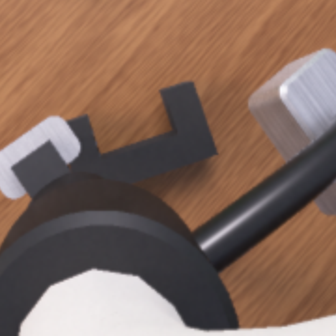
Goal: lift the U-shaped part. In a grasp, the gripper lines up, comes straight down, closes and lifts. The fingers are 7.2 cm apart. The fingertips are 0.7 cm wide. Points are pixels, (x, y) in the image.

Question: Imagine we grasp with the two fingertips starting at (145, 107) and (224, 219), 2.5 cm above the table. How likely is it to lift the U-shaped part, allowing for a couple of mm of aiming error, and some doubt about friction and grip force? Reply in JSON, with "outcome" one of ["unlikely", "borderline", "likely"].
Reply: {"outcome": "borderline"}
